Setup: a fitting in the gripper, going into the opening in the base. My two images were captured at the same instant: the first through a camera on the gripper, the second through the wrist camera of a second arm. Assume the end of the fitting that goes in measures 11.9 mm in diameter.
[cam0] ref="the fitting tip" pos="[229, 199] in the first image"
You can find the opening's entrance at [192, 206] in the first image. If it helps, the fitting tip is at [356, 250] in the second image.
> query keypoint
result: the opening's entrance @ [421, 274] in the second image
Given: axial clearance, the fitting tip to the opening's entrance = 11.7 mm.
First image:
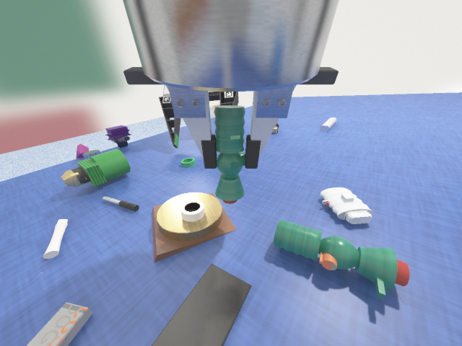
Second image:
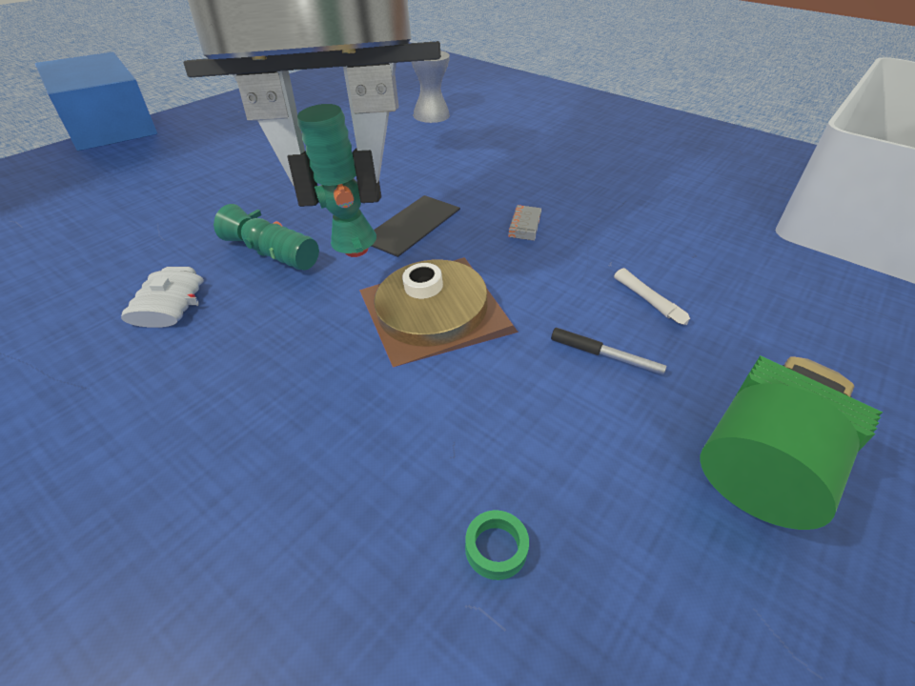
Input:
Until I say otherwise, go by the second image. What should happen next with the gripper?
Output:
Shift the fitting 28.4 mm to the right and 13.9 mm toward the viewer. Then push it straight in.
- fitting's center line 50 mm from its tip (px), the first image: [229, 133]
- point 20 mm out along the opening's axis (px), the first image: [189, 185]
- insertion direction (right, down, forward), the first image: [0.00, 0.90, 0.43]
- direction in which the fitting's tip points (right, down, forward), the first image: [0.00, 0.90, 0.43]
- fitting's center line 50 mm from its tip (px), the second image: [330, 152]
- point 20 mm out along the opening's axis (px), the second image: [416, 240]
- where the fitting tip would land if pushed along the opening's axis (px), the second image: [361, 269]
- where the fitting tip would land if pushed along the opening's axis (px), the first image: [230, 211]
